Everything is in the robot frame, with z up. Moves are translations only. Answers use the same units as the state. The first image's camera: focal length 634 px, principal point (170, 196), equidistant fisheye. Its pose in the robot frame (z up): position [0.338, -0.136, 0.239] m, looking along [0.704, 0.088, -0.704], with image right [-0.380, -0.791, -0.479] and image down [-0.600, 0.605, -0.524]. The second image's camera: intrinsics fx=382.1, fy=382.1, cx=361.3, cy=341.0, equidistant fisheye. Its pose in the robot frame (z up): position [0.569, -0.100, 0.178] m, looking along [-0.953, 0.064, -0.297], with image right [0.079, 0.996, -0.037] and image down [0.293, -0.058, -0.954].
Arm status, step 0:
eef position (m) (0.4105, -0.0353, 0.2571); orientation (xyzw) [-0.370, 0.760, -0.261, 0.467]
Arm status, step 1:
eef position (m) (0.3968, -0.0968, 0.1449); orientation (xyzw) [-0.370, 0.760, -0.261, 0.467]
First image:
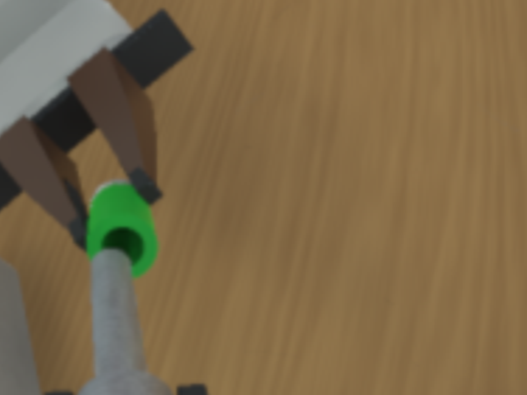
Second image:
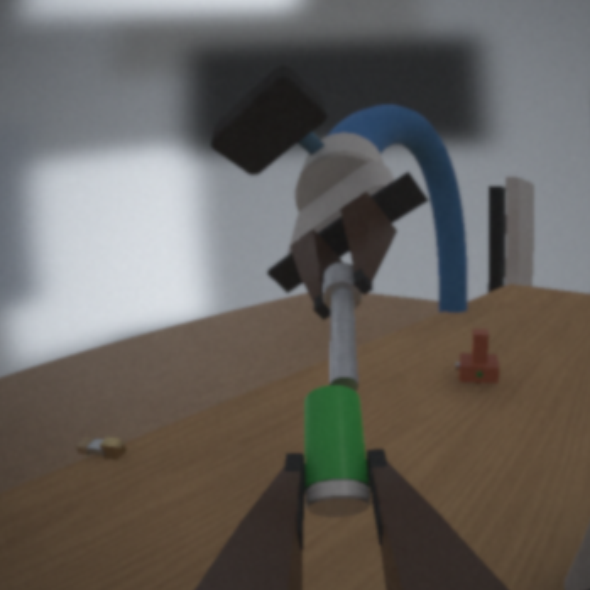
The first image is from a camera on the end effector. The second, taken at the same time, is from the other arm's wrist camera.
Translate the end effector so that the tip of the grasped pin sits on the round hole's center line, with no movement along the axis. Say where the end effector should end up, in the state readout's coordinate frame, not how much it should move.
(0.3969, -0.1011, 0.1451)
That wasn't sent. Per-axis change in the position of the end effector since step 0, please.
(-0.0137, -0.0615, -0.1122)
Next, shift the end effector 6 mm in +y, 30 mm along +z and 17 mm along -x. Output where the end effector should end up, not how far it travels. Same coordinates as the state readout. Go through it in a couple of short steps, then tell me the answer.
Now at (0.3968, -0.0968, 0.1449)
Move by (-0.0170, 0.0060, 0.0300)
x: 0.3968 - 0.0170 = 0.3798
y: -0.0968 + 0.0060 = -0.0908
z: 0.1449 + 0.0300 = 0.1749
So: (0.3798, -0.0908, 0.1749)
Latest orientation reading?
[-0.370, 0.760, -0.261, 0.467]
